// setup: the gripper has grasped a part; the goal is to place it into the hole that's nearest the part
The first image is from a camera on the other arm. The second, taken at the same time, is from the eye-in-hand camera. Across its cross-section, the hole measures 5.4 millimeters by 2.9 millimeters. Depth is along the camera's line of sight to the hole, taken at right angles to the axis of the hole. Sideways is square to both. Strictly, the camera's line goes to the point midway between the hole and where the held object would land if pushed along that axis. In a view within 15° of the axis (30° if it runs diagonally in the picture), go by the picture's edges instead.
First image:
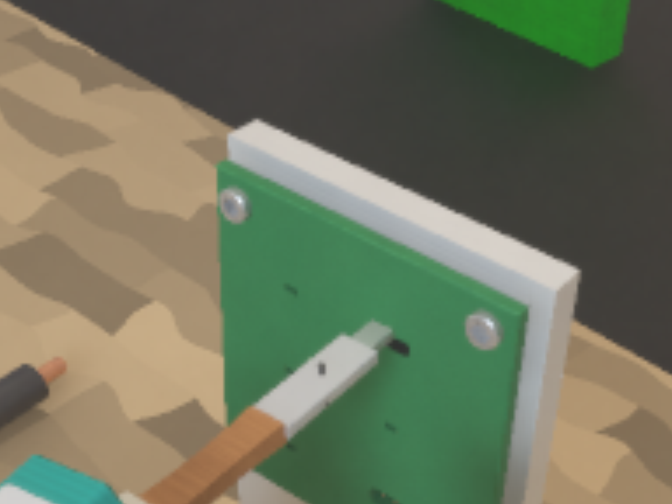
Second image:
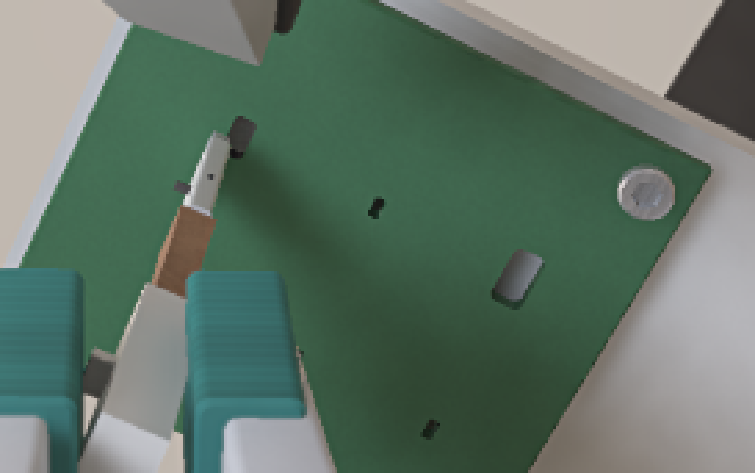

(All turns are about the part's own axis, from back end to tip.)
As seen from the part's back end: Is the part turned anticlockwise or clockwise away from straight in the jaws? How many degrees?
21 deg clockwise

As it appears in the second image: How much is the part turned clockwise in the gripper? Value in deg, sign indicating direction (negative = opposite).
21

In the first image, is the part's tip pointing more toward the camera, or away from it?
away

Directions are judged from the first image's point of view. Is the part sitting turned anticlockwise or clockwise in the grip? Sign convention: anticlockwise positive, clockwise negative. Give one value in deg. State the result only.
-21

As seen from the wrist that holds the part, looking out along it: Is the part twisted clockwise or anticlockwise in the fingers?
clockwise
